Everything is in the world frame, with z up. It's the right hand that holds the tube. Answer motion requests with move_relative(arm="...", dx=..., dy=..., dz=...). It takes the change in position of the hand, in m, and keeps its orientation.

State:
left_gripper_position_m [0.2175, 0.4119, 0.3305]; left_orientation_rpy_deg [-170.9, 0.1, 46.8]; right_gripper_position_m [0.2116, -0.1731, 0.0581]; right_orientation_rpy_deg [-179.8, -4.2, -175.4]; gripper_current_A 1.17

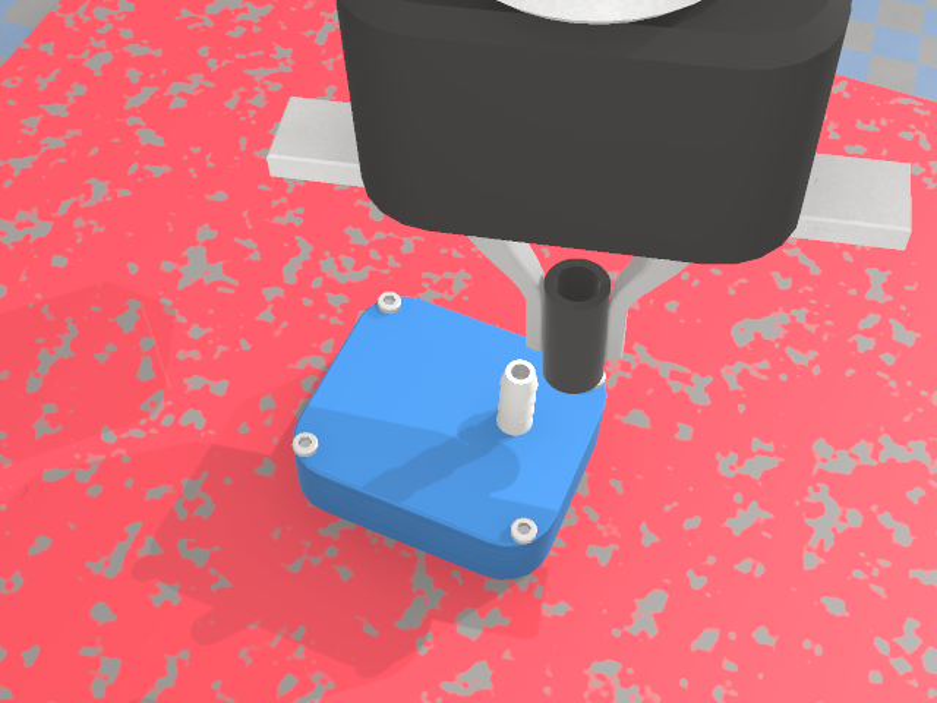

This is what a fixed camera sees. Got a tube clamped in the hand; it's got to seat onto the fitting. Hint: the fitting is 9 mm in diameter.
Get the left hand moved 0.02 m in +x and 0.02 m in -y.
move_relative(arm="left", dx=0.0200, dy=-0.0200, dz=0.0000)
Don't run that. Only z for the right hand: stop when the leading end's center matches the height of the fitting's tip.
move_relative(arm="right", dx=0.0000, dy=0.0000, dz=-0.0117)
